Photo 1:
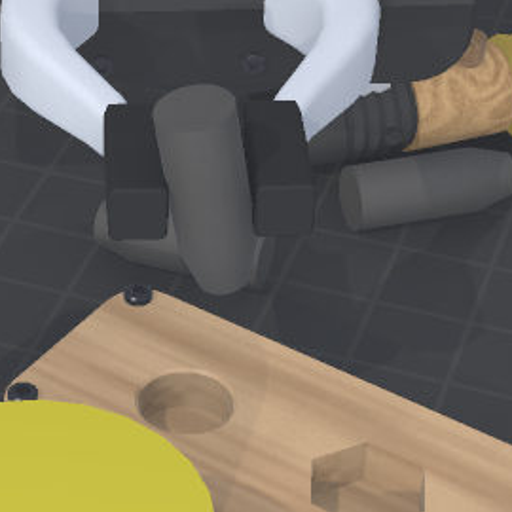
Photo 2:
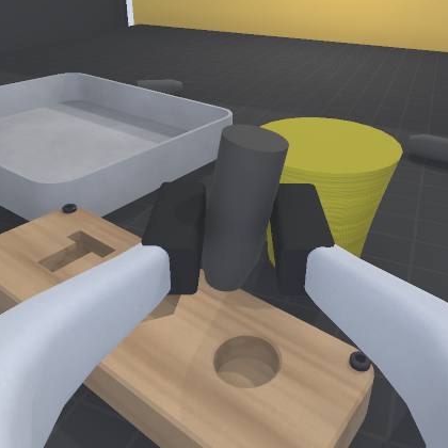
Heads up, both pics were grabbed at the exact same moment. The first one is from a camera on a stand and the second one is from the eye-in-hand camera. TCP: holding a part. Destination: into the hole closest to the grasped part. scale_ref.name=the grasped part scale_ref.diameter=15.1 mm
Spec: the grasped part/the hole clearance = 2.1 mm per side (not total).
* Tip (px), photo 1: [223, 278]
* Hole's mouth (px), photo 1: [185, 400]
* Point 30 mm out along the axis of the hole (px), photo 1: [190, 282]
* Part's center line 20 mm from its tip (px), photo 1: [209, 195]
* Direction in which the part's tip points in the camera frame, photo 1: [0.19, 0.75, 0.63]
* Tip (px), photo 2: [223, 278]
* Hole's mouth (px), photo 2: [246, 358]
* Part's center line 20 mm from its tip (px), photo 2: [238, 212]
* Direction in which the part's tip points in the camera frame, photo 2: [-0.21, 0.88, 0.43]
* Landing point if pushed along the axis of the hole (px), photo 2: [223, 361]
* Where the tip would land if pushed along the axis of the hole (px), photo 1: [217, 395]
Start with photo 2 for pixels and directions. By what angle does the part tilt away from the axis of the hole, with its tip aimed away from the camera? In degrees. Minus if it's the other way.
-0.1
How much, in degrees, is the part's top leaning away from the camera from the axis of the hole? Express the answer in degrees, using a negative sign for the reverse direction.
0.1
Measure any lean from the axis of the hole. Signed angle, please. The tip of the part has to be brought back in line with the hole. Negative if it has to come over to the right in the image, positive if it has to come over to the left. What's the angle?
-10.2°
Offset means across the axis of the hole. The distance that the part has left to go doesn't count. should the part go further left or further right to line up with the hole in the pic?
further right
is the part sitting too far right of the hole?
no
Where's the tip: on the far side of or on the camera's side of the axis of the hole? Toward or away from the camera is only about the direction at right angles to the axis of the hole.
Camera's side
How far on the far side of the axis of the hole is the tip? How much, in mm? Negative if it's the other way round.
-1.3
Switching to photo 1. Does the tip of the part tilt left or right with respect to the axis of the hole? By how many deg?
10.2 degrees right
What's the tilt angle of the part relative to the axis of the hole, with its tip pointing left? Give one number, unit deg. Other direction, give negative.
-10.2
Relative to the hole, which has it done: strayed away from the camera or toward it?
away
